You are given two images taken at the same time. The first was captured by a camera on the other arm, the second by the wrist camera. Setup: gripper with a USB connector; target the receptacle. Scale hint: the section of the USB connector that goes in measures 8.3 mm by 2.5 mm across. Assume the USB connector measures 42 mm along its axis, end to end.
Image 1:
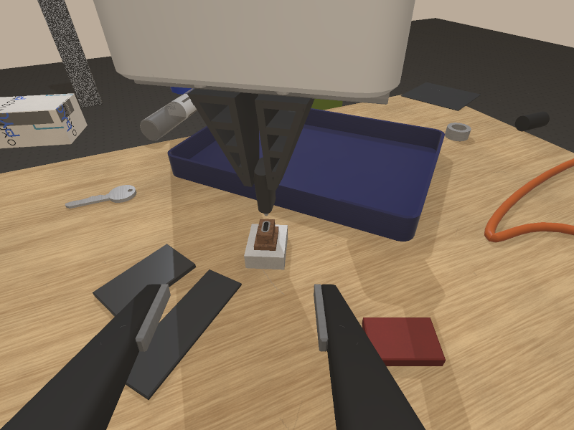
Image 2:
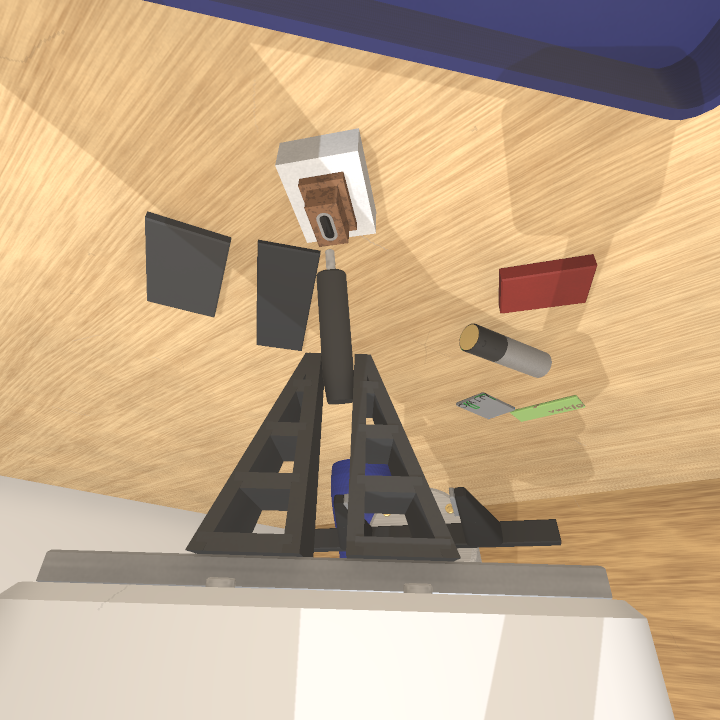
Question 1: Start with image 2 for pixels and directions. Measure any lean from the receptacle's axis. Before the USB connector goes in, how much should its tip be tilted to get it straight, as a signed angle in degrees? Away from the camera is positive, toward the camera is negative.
+18°
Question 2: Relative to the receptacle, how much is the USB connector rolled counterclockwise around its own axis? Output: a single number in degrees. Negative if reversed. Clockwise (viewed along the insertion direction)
-12
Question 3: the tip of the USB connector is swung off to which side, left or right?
left
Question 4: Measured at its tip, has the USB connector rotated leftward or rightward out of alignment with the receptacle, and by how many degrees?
Leftward, 8°
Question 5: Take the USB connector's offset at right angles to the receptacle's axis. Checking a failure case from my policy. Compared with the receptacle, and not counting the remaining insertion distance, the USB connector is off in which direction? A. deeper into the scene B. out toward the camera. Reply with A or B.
B
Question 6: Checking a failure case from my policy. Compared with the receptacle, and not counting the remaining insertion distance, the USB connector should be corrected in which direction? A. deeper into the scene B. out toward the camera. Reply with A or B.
A
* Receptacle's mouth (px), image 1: [265, 226]
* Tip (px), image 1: [267, 210]
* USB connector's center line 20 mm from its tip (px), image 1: [265, 191]
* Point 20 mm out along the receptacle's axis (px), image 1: [263, 200]
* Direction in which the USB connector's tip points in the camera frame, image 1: [0.01, 0.51, 0.86]
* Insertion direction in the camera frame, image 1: [0.02, 0.78, 0.63]
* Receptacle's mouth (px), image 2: [327, 227]
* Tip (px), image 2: [330, 255]
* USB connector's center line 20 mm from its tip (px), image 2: [335, 323]
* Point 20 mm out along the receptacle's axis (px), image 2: [322, 278]
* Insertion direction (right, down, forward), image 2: [0.03, -0.86, 0.51]
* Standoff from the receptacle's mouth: 12.4 mm
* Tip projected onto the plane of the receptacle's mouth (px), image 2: [332, 225]
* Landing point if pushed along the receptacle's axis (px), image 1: [268, 226]
